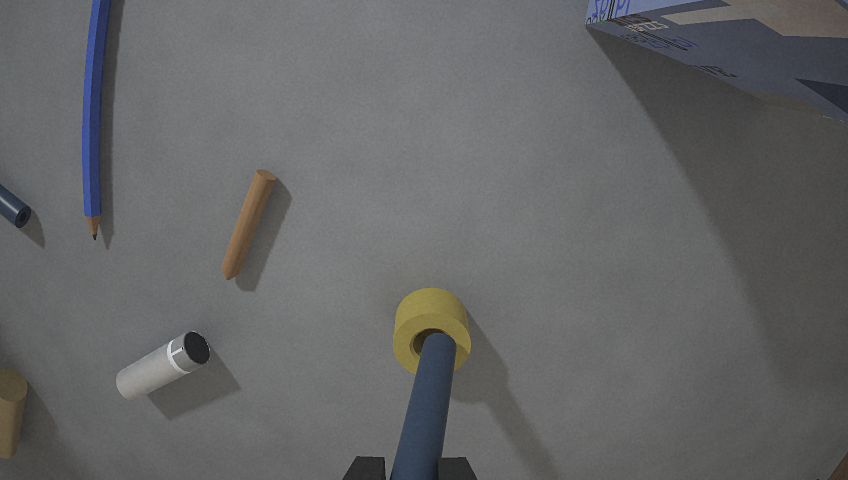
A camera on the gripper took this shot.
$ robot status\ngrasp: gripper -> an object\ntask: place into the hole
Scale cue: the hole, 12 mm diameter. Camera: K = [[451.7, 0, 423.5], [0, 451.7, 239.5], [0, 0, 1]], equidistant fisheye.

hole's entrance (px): (431, 346)
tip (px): (439, 346)
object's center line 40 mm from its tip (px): (421, 442)
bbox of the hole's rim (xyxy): [413, 330, 450, 361]
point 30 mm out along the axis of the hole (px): (433, 411)
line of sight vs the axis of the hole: 35°
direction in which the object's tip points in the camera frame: [0.14, -0.37, 0.92]
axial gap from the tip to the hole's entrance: 3.5 mm
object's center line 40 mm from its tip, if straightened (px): (444, 442)
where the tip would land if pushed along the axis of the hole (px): (439, 340)
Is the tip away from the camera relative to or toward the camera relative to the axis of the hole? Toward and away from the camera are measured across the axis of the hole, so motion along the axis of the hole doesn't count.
toward
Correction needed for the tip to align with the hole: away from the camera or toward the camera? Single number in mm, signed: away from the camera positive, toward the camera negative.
2.3
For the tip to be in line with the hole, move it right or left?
left
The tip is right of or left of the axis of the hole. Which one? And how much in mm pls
right, 2.5 mm
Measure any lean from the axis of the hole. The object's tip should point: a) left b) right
a
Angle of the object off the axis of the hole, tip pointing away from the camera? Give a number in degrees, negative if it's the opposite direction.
0
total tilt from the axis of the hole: 8°
